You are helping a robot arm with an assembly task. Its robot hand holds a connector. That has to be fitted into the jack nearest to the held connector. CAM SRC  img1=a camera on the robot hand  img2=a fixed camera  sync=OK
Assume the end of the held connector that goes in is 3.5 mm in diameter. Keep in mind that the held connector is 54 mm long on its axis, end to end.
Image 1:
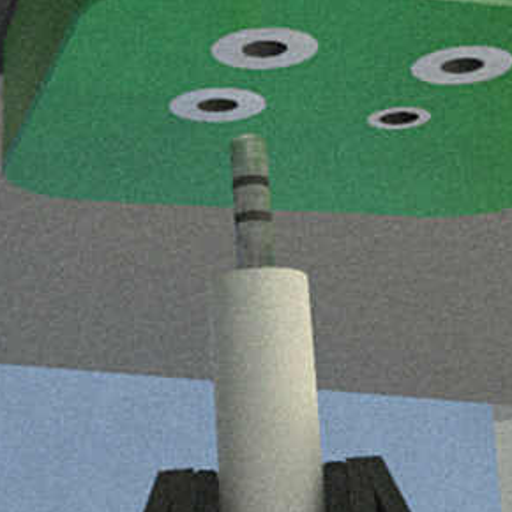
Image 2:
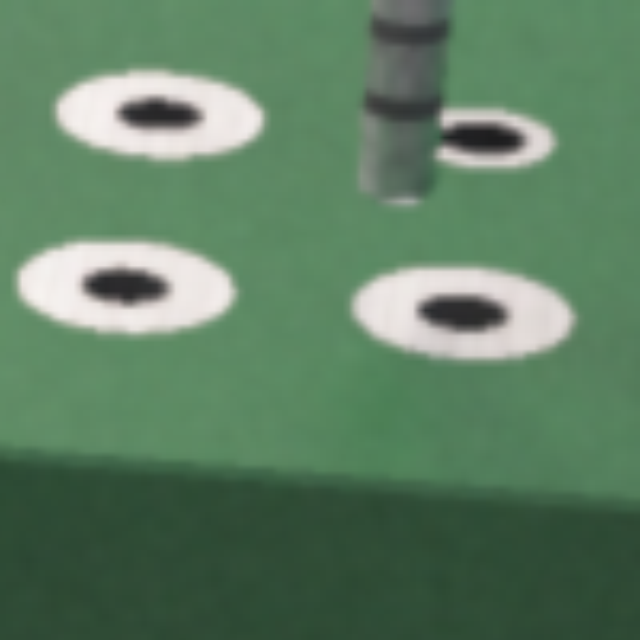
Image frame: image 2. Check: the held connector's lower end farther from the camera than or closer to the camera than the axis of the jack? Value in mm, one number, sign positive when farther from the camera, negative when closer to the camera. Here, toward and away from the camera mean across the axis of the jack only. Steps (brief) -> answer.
Image 2: tip at [395, 195], jack at [462, 313]
Image 1: tip at [247, 138], jack at [217, 104]
Let g be the gap along the axis, d the offset away from image 2's camera, and s the offset to the right in image 2
s ≈ -3.5 mm
In image 2 it looks 4.9 mm out along the axis: 0.91 g + 0.41 d = 4.9
In image 1 it looks 2.8 mm across the axis (right is positive): 0.96 d - 0.29 s = 2.8
Solving: g = 4.5 mm, d = 1.9 mm
Answer: +1.9
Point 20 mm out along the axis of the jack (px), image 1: [224, 303]
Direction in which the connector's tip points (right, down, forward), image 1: [-0.06, -0.95, 0.32]
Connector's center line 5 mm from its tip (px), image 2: [404, 89]
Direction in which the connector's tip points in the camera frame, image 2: [0.03, 0.84, 0.53]
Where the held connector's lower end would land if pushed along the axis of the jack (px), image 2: [385, 290]
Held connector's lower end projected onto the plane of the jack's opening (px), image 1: [245, 94]
